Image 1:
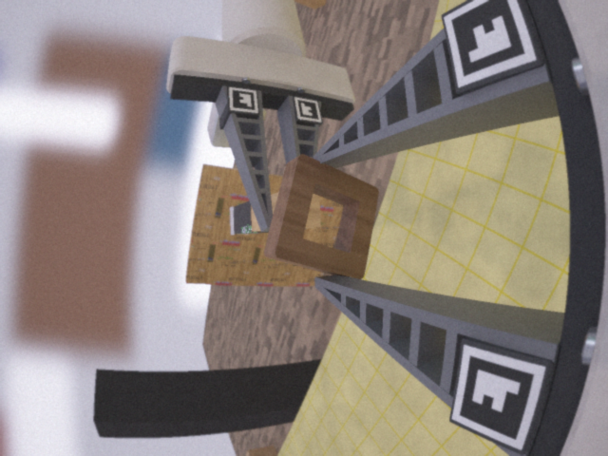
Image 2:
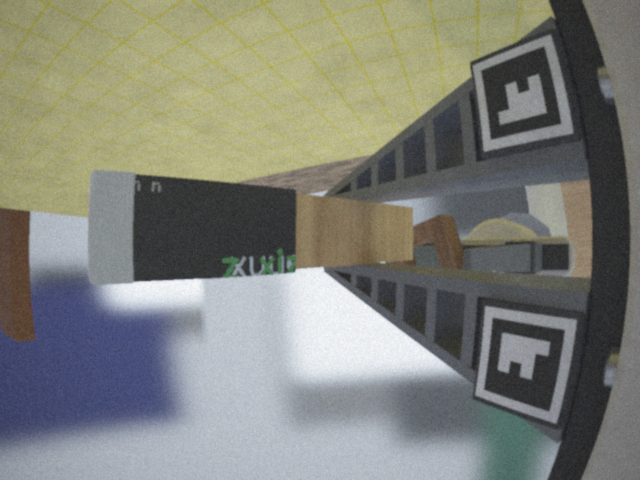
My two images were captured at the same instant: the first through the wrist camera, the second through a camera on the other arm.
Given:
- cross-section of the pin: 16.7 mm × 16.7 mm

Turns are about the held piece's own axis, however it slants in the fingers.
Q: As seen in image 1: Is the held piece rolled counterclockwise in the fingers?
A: No
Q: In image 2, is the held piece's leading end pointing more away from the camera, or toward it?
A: Toward
